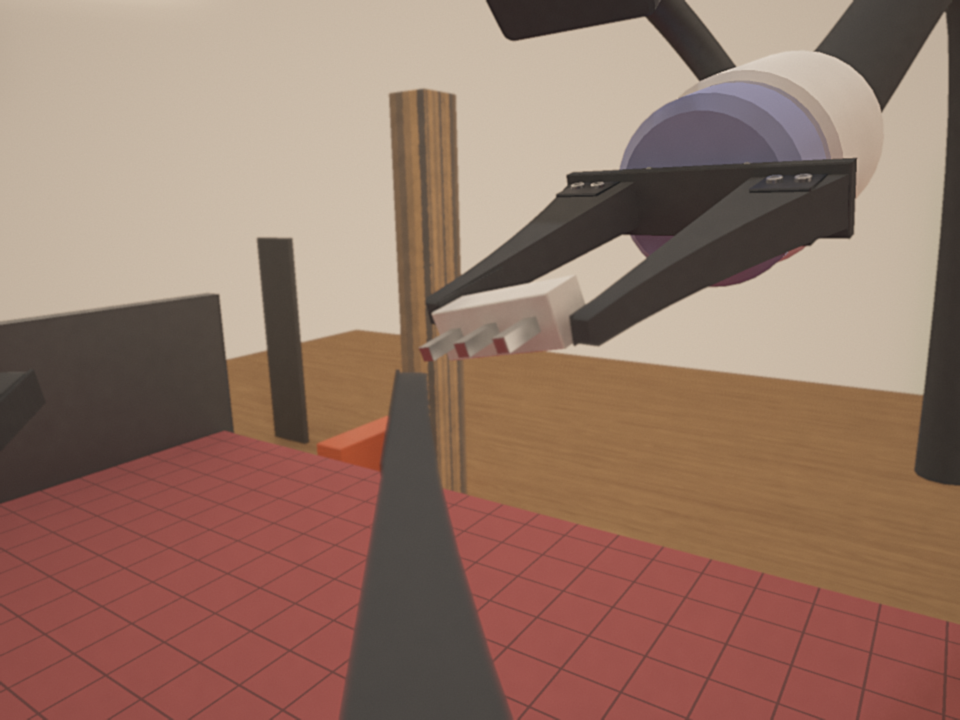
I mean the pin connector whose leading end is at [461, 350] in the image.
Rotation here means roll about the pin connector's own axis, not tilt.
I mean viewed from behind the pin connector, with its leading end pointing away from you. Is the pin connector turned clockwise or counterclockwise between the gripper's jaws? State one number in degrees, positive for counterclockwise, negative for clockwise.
-13

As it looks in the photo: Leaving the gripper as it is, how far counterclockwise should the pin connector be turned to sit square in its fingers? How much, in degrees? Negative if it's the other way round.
-13

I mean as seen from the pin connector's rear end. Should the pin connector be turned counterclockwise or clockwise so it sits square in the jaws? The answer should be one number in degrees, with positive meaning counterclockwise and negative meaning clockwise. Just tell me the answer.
13
